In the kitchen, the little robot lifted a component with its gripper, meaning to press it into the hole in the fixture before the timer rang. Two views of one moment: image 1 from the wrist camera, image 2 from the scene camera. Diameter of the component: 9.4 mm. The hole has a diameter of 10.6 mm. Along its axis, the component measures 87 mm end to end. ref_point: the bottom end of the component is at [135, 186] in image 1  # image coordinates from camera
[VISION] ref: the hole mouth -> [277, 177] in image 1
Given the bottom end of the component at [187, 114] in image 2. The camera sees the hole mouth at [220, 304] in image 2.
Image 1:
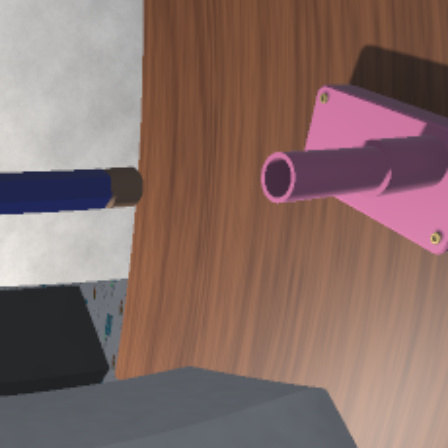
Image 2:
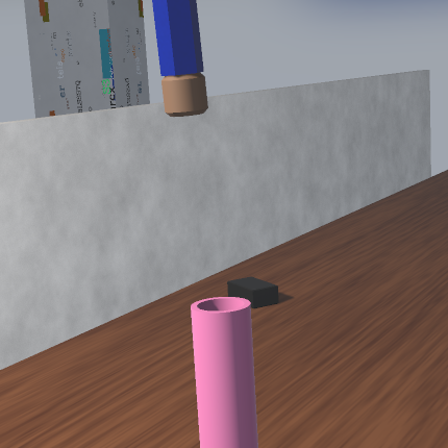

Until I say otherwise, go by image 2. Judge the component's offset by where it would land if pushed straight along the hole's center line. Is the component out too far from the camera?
Yes
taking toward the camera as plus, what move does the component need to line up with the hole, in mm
+2.0 mm
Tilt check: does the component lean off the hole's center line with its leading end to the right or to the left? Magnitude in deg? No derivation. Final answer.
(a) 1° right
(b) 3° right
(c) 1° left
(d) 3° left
b
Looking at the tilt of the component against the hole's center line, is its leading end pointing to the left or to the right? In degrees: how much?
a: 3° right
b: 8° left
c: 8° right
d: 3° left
a
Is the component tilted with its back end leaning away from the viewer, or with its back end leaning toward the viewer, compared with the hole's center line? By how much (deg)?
1° toward
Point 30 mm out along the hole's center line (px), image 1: [189, 183]
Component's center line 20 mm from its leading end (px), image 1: [58, 191]
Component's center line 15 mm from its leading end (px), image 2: [179, 43]
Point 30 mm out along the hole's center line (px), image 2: [212, 170]
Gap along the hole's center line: 42.1 mm
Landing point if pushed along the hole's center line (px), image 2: [199, 303]
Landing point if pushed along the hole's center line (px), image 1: [265, 179]
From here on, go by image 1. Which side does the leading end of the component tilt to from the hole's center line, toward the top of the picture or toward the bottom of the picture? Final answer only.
Up
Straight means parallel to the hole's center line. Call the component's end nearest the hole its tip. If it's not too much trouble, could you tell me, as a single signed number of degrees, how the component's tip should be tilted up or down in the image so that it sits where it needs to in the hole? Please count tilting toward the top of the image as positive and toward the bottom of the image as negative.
-2°
